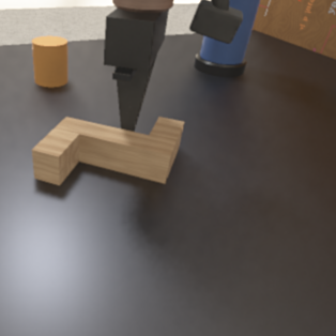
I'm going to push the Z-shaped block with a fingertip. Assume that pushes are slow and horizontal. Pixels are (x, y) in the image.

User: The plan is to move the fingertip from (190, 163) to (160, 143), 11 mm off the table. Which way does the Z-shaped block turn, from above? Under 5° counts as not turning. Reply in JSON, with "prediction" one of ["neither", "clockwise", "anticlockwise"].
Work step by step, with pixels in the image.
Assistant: In the image, it goes mostly left.
The center of mass is at (113, 148). Projected to the push's height, it's at (112, 153).
The push's line passes above the center of mass.
Pushing left, above the center of mass, turns it counterclockwise.
Answer: {"prediction": "anticlockwise"}
